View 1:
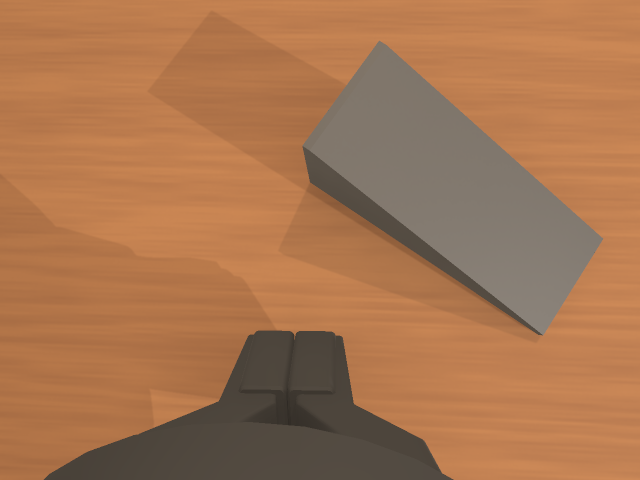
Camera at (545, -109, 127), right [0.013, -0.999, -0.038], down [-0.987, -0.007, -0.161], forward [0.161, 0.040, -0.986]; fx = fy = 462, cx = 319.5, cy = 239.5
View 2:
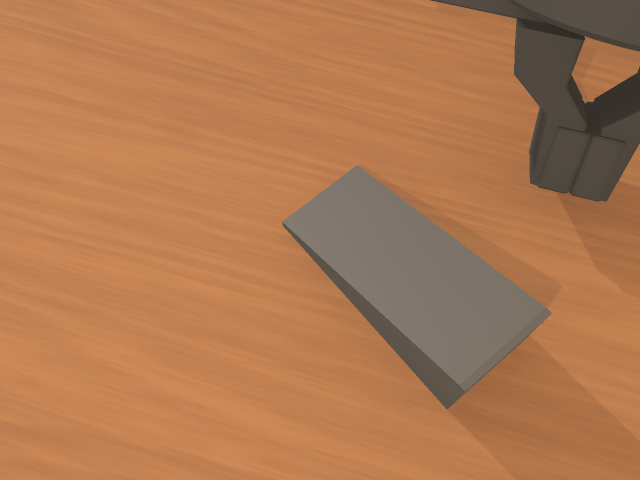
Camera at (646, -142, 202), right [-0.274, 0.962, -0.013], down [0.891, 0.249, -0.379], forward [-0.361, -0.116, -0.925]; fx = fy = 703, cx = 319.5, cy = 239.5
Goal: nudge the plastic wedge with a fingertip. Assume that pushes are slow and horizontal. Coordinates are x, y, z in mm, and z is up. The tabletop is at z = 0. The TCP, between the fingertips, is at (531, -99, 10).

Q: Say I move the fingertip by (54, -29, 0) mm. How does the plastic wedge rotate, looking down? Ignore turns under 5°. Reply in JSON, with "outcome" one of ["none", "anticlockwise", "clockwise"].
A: {"outcome": "clockwise"}

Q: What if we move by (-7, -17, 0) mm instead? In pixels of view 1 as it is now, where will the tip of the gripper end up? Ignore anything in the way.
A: (365, 404)

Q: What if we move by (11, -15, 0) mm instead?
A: (358, 330)
